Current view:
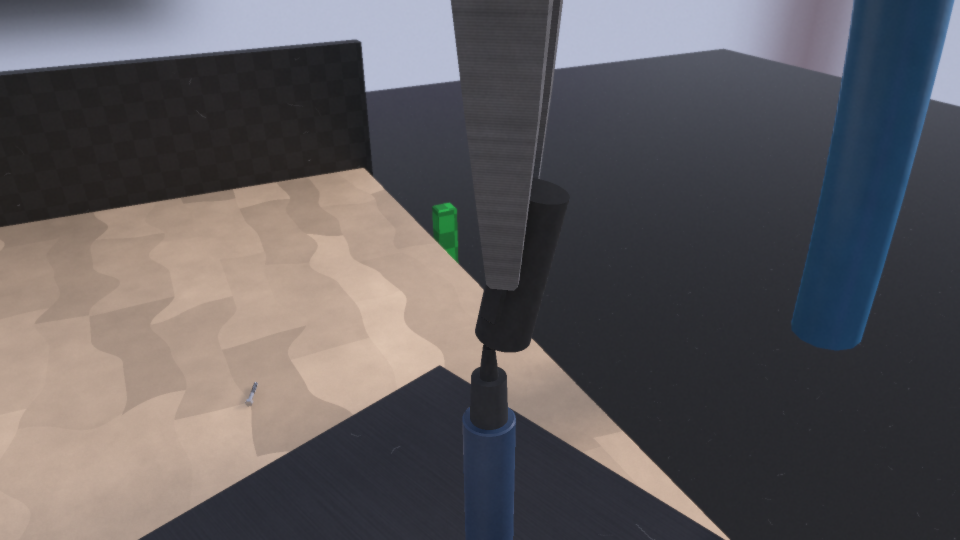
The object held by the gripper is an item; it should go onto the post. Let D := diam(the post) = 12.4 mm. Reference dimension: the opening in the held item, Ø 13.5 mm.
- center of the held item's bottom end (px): (502, 335)
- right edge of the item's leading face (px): (530, 340)
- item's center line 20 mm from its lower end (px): (516, 279)
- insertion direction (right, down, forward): [0.01, 0.87, 0.49]
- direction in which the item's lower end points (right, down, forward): [-0.19, 0.85, 0.49]
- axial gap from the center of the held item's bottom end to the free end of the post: 4.4 mm
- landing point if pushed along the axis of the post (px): (502, 348)

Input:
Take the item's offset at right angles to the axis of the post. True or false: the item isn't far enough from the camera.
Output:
True

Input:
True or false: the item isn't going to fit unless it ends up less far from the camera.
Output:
False
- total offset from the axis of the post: 4.2 mm
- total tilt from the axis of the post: 11°
